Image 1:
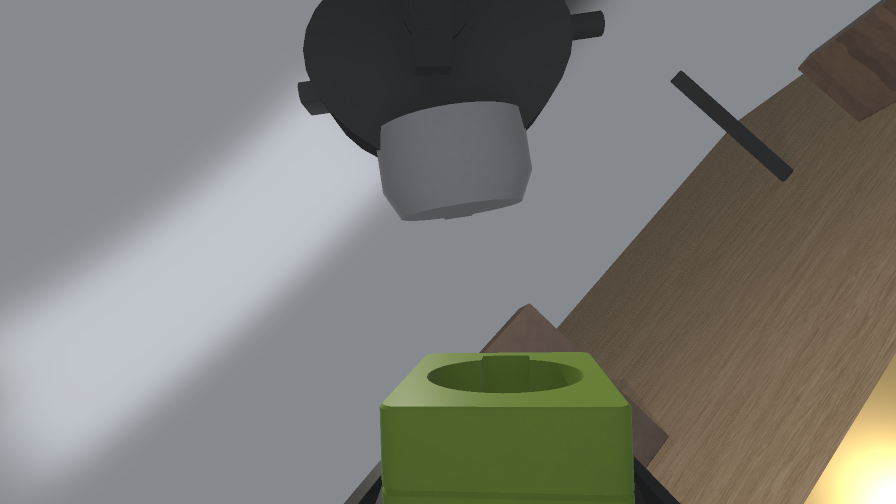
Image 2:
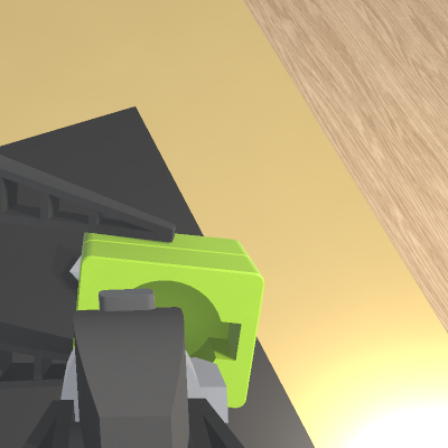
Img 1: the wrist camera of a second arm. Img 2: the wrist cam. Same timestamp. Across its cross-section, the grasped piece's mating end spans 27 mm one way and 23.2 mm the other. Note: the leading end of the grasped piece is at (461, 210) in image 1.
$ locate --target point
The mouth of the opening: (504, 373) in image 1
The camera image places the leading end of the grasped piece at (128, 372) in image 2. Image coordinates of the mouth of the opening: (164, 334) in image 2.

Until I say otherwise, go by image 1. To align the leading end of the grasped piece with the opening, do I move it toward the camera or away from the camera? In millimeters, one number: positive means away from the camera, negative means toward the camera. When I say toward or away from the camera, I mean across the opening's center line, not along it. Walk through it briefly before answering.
Image 1: leading end at (461, 210), opening at (504, 373)
Image 2: leading end at (128, 372), opening at (164, 334)
Let g be the gap along the axis, d the offset away from image 1's camera, and s the offset to the right in image 1
s ≈ -6.1 mm
In image 1 it looks 24.7 mm out along the axis: 0.98 g + 0.21 d + 0.01 s = 24.7
In image 2 it looks -7.7 mm across the axis (right is positive): 0.97 d - 0.22 s = -7.7
Solving: g = 27.3 mm, d = -9.3 mm
Answer: 9.3
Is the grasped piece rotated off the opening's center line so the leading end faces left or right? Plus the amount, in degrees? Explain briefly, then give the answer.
Leading end at (461, 210)
10 mm back along its center line: (451, 146)
If it were straight, that would be at (459, 146)
The difference has a component of 7.8 px left
At about 6.44 px/mm, that's 7.8 / 6.44 = 1.2 mm
Its back end leans asin(1.2 / 10) = 7° that way, so its leading end points right
Answer: 7° right
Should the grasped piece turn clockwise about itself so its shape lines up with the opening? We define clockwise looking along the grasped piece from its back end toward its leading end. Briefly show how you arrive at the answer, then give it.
Across its leading end, its midline runs from (401, 219) to (521, 201)
Matched to the opening, that would run from (403, 220) to (521, 200)
So it's rolled about 9° counterclockwise
Answer: yes
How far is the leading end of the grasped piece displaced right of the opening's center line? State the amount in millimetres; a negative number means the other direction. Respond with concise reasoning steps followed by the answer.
Leading end at (461, 210), opening at (504, 373)
Gap along the axis ≈ 27.3 mm
Pushed straight in, it lands at (467, 387)
Its miss has a component of 37.4 px left
Scale that way ≈ 6.17 px/mm
Offset = 37.4 / 6.17 = 6.1 mm
Answer: -6.1
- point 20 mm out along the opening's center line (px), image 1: (500, 256)
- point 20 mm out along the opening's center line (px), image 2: (173, 382)
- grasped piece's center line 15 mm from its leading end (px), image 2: (132, 412)
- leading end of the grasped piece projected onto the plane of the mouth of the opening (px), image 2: (124, 307)
